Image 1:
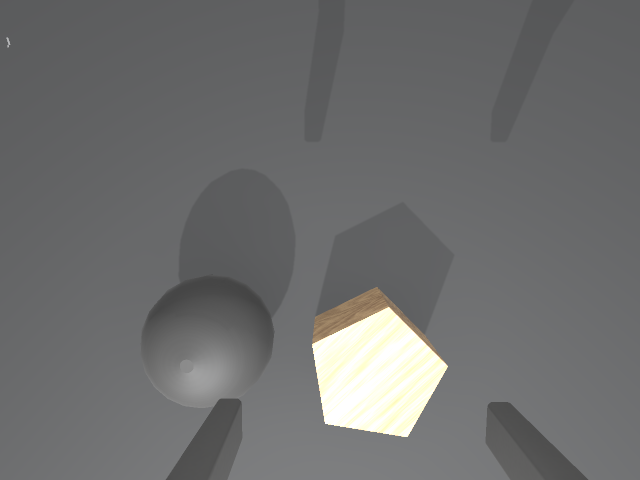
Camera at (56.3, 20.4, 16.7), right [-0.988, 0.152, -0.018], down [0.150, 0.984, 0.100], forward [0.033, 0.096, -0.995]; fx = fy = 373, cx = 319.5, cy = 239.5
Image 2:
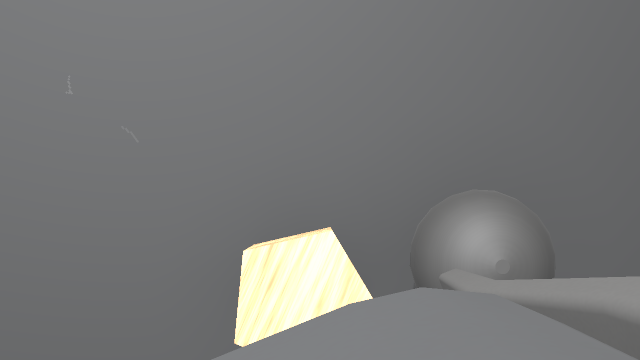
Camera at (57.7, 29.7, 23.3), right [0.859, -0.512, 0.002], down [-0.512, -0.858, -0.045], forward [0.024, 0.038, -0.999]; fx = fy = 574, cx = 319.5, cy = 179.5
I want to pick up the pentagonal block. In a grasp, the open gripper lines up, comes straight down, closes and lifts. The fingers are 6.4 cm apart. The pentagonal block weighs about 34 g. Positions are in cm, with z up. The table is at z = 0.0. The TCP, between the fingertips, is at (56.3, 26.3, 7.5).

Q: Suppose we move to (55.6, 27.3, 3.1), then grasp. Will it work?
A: Yes.

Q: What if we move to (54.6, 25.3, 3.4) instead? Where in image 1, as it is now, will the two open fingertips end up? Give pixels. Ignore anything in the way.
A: (307, 324) and (482, 326)

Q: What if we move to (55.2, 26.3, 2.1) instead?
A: (297, 340) and (456, 342)

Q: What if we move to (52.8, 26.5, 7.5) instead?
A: (371, 410) and (619, 413)

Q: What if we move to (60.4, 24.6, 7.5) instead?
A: (75, 383) and (318, 386)
